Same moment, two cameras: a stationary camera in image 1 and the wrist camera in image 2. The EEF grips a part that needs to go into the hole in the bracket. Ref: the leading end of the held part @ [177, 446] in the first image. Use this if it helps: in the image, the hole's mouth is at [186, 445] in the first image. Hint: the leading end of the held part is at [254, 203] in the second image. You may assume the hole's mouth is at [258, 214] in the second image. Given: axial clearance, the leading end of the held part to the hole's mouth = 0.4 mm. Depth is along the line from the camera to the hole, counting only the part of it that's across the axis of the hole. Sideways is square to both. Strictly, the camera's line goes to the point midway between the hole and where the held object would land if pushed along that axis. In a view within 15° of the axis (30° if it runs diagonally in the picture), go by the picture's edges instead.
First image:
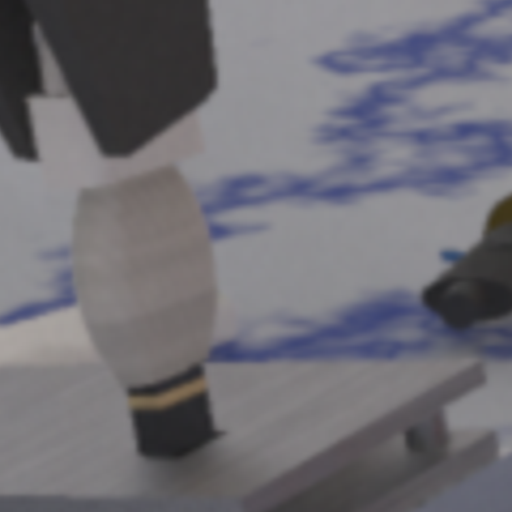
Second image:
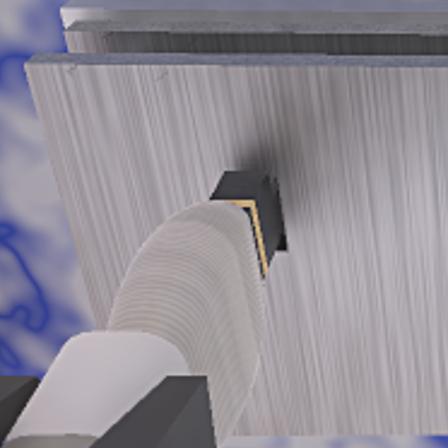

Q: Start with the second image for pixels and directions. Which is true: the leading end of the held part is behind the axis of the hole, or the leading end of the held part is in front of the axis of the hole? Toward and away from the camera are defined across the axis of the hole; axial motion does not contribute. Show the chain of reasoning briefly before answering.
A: The second image: tip at [254, 203], hole at [258, 214]
The first image: tip at [177, 446], hole at [186, 445]
Let g be the gap along the axis, d the offset away from the second image's camera, and s the offset to the right in the second image
s ≈ -0.9 mm
In the second image it looks -0.9 mm out along the axis: 0.59 g + 0.81 d + 0.01 s = -0.9
In the first image it looks 0.1 mm out along the axis: 0.97 g + 0.08 d + 0.24 s = 0.1
Solving: g = 0.4 mm, d = -1.4 mm
So: In front
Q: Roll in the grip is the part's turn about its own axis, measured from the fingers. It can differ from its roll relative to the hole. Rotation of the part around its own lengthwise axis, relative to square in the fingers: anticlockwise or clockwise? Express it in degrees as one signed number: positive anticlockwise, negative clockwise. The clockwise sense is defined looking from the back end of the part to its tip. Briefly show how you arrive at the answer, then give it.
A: Across its tip, its midline runs from [234, 203] to [274, 203]
Square in the fingers, that would run from [234, 203] to [274, 203]
So it's rolled about 0°
So: 0
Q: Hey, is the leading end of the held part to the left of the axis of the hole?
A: Yes
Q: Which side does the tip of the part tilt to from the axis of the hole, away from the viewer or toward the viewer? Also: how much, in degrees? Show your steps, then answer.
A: Tip at [254, 203]
20 mm back along its center line: [190, 338]
If it were straight, that would be at [185, 327]
The difference has a component of 8.2 px away from the viewer
At about 9.29 px/mm, that's 8.2 / 9.29 = 0.9 mm
Its back end leans asin(0.9 / 20) = 3° that way, so its tip points toward the viewer
So: Toward, 3 degrees
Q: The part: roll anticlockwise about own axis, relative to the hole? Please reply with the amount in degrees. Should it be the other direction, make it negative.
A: 0
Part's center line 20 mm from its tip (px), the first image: [144, 265]
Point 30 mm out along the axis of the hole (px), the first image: [128, 176]
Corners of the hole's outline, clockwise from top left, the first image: [146, 458], [193, 432], [226, 432], [179, 458]
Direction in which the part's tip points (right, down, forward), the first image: [0.13, 0.96, 0.24]
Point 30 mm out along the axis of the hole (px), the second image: [147, 423]
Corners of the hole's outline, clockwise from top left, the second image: [229, 178], [274, 178], [286, 250], [242, 250]
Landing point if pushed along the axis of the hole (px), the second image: [255, 201]
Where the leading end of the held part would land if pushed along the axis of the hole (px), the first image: [178, 449]
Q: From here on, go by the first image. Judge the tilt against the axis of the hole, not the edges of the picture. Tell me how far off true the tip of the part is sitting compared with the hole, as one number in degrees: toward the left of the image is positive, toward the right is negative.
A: 2°
